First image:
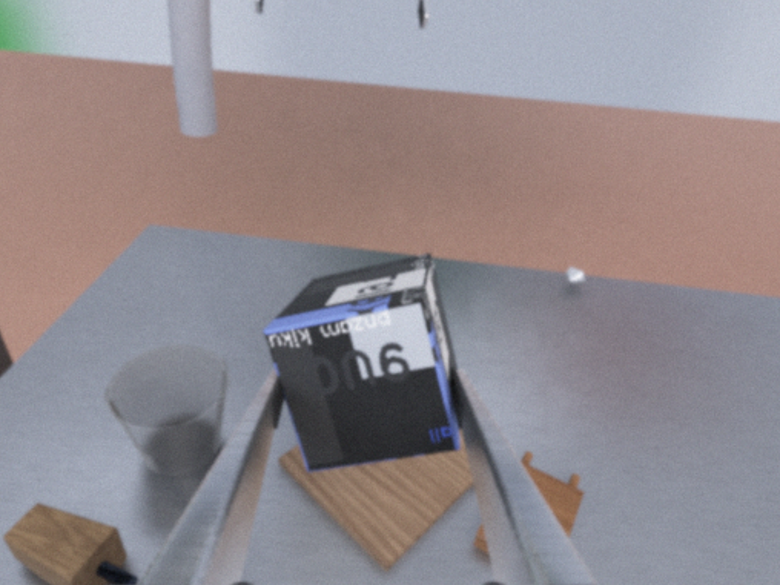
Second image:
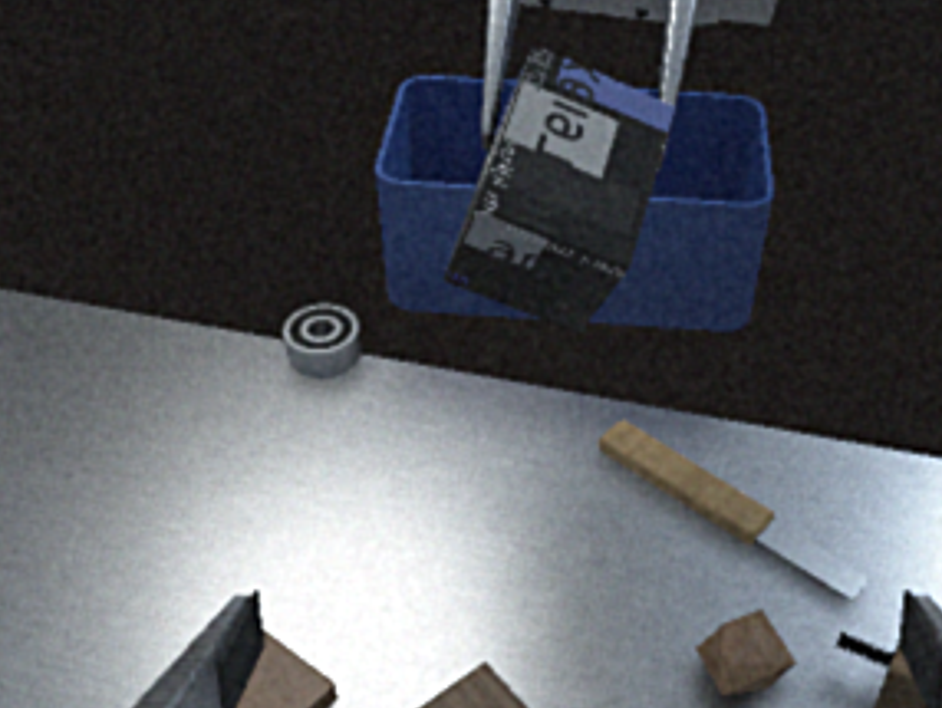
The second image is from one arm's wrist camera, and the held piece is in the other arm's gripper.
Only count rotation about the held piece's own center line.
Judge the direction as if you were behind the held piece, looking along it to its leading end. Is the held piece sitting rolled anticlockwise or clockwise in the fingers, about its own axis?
anticlockwise

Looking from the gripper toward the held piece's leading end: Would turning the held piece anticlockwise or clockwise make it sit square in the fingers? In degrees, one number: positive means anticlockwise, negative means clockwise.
-15

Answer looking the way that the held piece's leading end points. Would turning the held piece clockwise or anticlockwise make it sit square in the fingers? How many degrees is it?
clockwise, 15 degrees

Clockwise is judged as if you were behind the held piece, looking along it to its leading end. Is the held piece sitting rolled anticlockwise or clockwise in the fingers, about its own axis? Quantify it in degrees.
anticlockwise, 15 degrees
